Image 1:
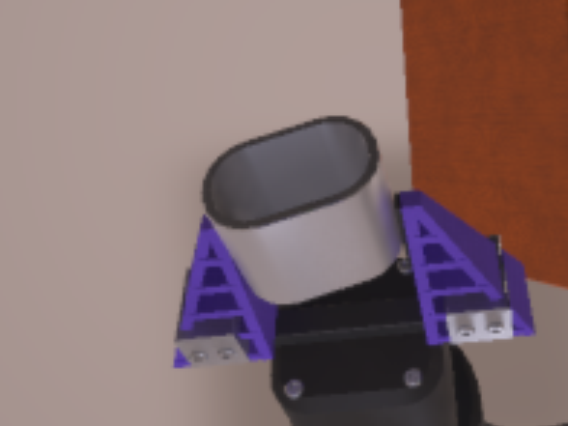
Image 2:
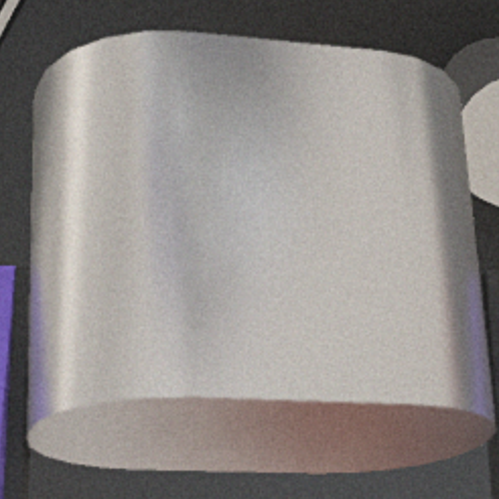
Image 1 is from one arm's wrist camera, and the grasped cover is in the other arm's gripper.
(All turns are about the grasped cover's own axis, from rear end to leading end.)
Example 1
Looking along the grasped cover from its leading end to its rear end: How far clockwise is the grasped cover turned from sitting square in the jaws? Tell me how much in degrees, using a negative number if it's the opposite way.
-13
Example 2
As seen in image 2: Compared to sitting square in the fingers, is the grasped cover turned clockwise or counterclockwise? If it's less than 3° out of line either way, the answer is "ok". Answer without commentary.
clockwise
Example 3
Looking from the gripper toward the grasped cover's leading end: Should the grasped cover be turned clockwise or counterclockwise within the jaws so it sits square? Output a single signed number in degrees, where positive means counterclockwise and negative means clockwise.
+13
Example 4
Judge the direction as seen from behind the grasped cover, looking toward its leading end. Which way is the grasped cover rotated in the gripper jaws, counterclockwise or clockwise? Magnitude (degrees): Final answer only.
13° clockwise
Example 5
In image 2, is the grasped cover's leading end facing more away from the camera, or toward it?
away
